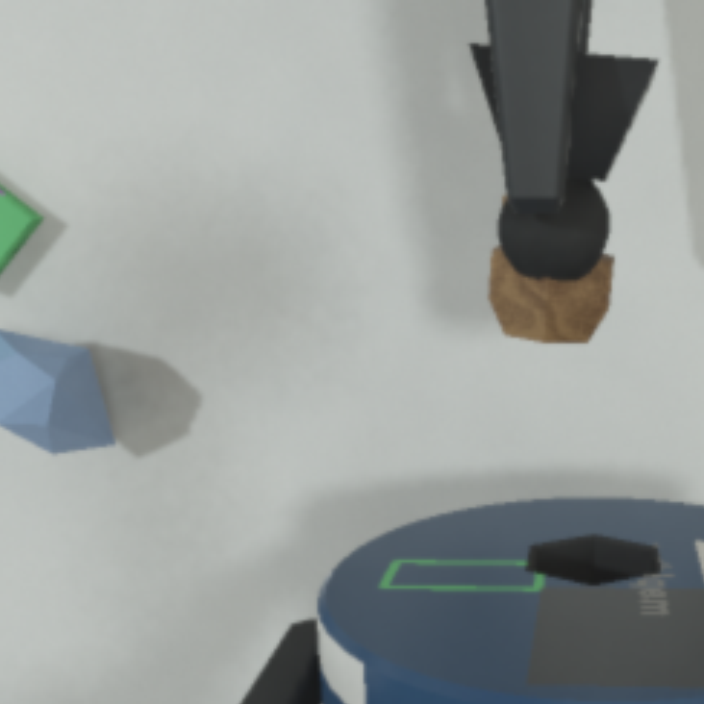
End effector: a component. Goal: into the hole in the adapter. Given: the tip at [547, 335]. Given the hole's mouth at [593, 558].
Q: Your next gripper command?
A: Swing the component's rear end 5.1° to the left, pivoting on its tip. Move the component 6.2 mm to the right and 4.7 mm toward the viewer. Then guide it straight in.
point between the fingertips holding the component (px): [545, 209]
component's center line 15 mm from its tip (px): [557, 222]
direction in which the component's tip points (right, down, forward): [-0.09, 0.96, 0.25]
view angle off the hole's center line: 70.2°
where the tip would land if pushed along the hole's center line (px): [548, 546]
